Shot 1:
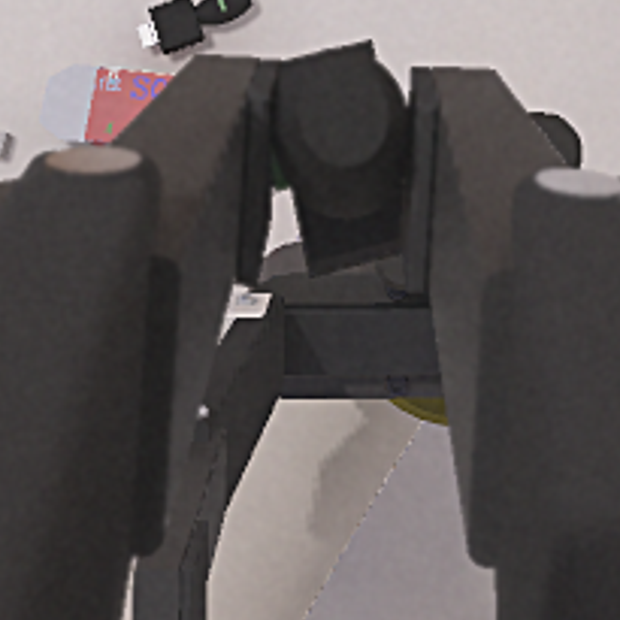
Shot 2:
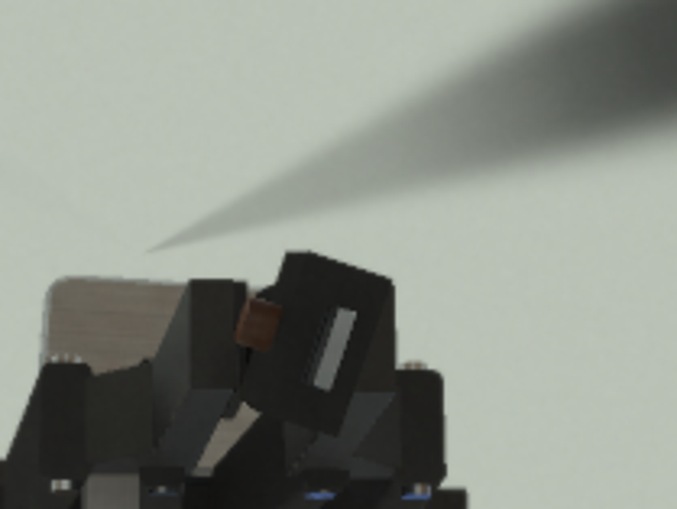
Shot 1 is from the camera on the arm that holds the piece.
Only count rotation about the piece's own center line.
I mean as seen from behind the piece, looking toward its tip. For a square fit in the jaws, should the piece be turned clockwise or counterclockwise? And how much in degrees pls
clockwise, 16°
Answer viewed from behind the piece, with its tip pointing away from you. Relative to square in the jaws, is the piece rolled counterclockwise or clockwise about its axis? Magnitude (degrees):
counterclockwise, 16°
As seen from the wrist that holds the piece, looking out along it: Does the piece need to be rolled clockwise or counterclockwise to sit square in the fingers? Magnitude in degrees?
clockwise, 16°
